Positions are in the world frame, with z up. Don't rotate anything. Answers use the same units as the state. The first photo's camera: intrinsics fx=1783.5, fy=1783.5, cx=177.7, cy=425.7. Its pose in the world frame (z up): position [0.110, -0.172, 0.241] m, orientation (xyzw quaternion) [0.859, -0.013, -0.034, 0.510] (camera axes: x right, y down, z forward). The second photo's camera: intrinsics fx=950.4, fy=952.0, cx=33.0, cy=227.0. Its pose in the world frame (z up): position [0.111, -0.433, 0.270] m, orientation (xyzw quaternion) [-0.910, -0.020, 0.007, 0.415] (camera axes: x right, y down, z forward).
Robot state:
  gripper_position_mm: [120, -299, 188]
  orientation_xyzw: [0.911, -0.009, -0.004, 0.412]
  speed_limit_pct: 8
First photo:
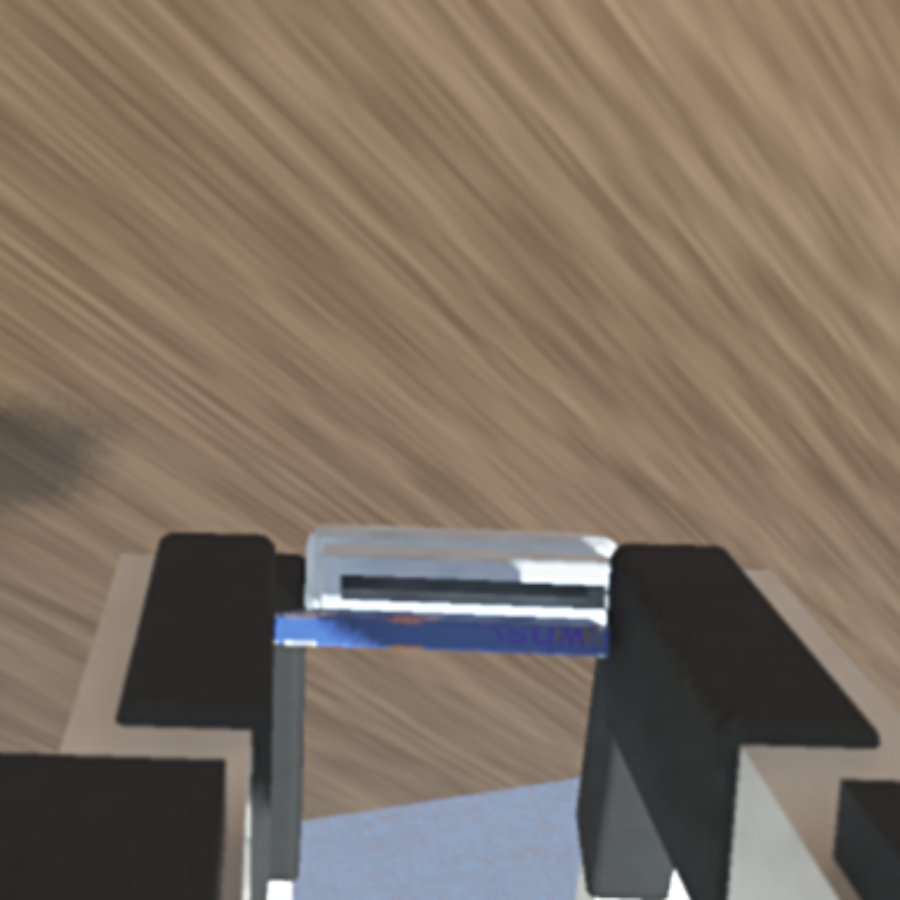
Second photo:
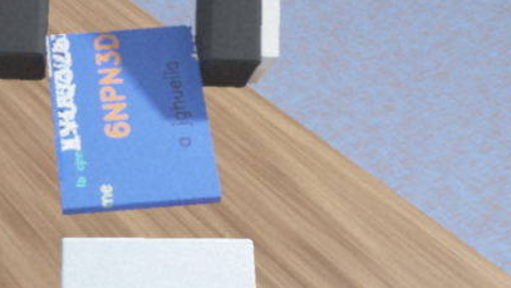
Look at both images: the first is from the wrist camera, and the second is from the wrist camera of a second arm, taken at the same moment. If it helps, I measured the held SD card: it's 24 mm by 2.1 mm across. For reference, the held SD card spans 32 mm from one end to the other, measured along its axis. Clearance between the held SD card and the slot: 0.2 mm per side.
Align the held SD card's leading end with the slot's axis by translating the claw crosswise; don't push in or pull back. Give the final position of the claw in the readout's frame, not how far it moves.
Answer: [122, -298, 186]
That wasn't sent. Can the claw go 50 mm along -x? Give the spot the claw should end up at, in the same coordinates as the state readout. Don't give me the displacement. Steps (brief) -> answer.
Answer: Now at [120, -299, 188]
Move by [-50, 0, 0]
x: 120 - 50 = 70
y: -299 + 0 = -299
z: 188 + 0 = 188
=> [70, -299, 188]
